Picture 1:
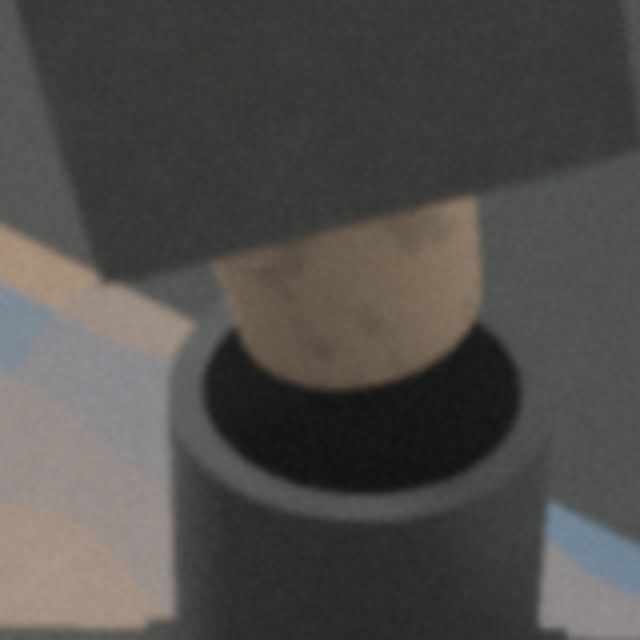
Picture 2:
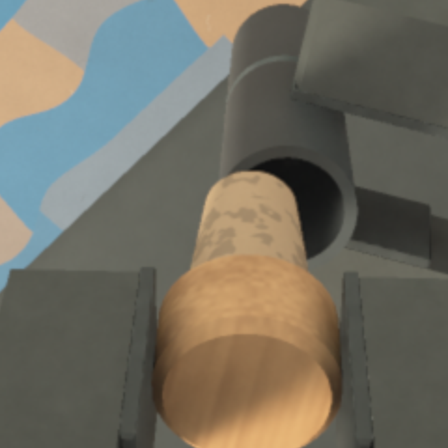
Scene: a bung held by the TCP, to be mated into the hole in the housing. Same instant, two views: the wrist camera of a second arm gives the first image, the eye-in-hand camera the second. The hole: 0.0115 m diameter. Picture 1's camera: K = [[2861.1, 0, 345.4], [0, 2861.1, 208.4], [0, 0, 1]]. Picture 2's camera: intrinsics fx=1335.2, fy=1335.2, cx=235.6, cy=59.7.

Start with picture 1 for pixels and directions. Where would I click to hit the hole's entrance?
(361, 386)
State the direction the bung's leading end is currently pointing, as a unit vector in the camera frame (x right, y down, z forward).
[0.17, 0.76, 0.62]
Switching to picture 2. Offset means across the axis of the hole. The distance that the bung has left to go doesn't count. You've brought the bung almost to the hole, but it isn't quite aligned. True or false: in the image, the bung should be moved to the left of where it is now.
False
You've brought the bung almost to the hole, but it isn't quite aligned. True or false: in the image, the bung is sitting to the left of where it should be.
True
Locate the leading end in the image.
(250, 208)
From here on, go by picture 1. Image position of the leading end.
(360, 303)
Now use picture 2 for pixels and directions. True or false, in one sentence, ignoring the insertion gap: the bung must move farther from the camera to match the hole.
True, it must move farther from the camera.
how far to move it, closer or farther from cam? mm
farther, 0.6 mm
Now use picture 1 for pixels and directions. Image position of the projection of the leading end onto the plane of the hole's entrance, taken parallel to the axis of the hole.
(359, 323)
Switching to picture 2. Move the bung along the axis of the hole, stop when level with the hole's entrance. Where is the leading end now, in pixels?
(250, 204)
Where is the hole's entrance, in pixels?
(286, 210)
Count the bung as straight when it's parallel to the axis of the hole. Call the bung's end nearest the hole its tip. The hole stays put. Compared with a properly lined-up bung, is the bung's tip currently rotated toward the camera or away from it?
The tip is rotated 11° toward the camera.
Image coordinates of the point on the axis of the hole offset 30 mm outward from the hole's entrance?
(289, 375)
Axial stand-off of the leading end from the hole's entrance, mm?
1.0 mm
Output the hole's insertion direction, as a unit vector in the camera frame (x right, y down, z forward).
[0.03, -0.32, 0.95]
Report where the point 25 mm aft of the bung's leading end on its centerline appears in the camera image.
(246, 390)
